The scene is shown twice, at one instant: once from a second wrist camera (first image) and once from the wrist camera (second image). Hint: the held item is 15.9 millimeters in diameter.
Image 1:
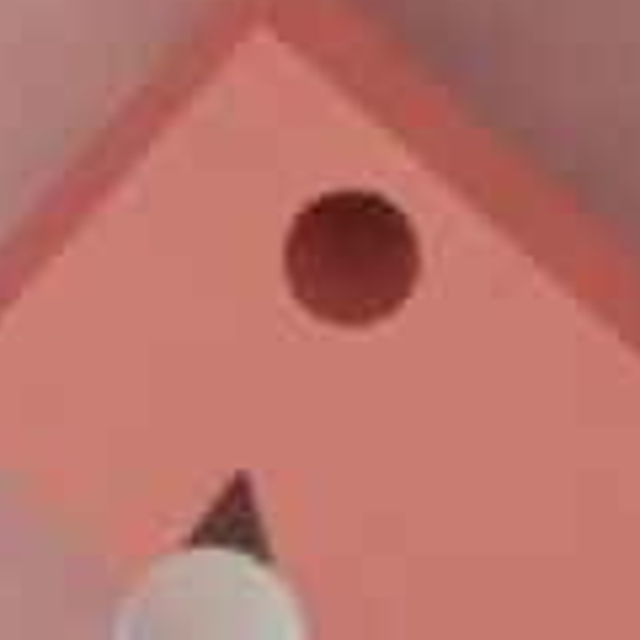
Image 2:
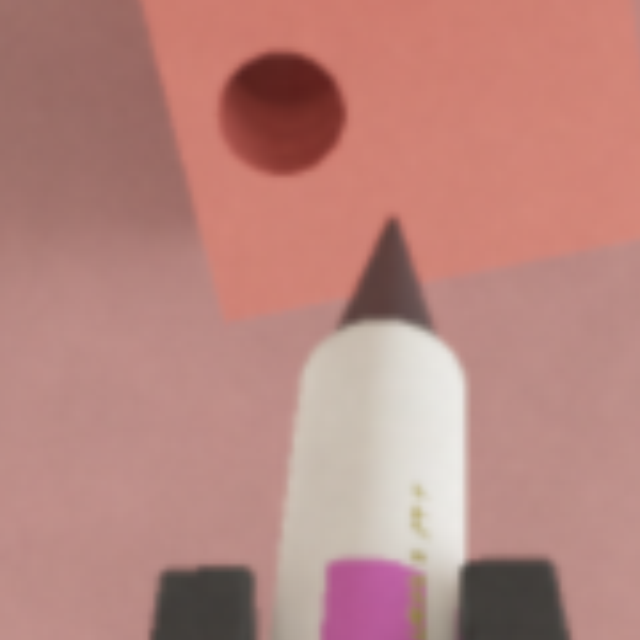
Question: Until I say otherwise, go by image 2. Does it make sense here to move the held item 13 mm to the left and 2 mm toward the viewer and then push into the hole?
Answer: Not yet. Tilt the held item's tail end 3° to the right and 8° toward the viewer, pivoting on its leading end. Then make that move, and push it straight in.
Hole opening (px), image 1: (351, 258)
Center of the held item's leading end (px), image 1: (241, 478)
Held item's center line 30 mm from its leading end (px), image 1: (215, 618)
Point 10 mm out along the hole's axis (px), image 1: (353, 297)
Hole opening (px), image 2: (281, 114)
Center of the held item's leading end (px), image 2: (393, 221)
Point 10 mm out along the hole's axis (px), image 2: (280, 138)
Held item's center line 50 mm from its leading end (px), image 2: (376, 474)
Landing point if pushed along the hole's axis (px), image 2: (384, 127)
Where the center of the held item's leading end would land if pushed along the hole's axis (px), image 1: (252, 313)
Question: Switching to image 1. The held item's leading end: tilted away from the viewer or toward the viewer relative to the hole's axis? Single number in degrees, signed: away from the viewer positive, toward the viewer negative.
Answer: 8
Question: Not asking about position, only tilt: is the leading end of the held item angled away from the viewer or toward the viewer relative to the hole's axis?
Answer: Away
